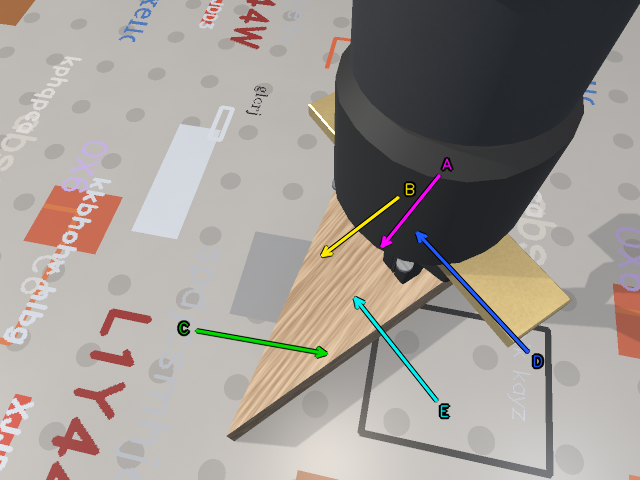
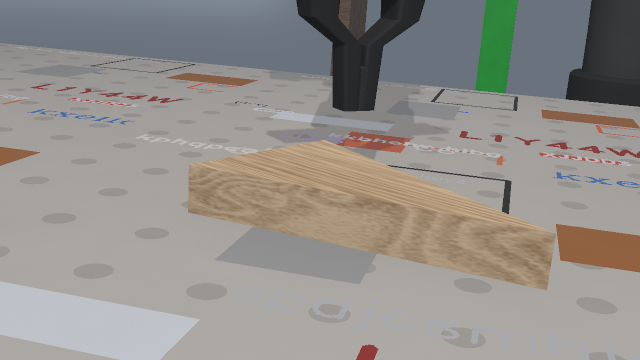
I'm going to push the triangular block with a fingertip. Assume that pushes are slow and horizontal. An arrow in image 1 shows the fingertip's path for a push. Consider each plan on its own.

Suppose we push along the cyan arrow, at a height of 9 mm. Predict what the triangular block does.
It slides along with almost no turn.

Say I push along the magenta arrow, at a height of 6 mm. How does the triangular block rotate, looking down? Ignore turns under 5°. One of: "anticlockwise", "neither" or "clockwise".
neither
